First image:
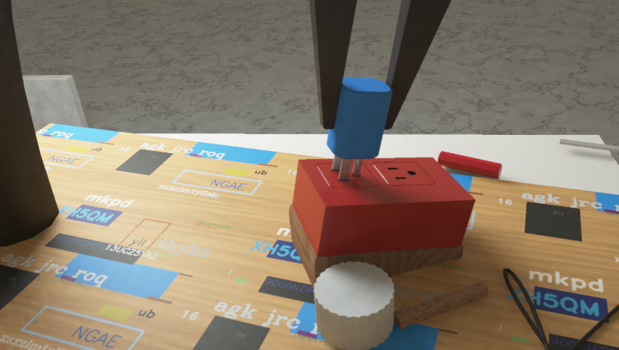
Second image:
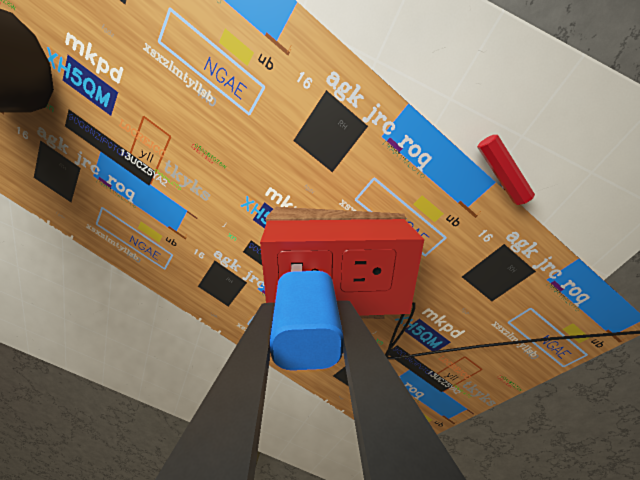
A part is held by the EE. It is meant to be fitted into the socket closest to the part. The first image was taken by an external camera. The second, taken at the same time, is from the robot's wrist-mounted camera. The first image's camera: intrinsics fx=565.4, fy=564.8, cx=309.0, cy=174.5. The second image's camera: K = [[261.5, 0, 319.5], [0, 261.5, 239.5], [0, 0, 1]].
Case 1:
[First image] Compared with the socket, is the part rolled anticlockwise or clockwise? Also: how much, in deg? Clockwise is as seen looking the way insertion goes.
0°
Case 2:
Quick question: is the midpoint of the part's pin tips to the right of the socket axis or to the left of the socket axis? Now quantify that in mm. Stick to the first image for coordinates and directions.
0 mm
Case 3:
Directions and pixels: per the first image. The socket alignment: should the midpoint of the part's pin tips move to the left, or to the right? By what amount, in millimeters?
0 mm
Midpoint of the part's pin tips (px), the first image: [347, 174]
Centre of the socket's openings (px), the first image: [347, 174]
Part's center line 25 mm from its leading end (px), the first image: [354, 139]
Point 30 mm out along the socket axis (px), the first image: [355, 131]
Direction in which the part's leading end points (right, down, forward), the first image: [-0.14, 0.87, 0.47]
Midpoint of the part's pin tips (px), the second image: [305, 273]
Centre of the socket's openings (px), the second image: [305, 272]
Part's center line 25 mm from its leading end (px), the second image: [305, 298]
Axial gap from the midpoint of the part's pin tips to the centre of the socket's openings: 0 mm
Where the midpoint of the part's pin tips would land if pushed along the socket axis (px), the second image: [305, 273]
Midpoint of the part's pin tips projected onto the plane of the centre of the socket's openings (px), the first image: [347, 174]
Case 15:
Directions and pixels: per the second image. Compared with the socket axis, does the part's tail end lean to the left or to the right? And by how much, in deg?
0°
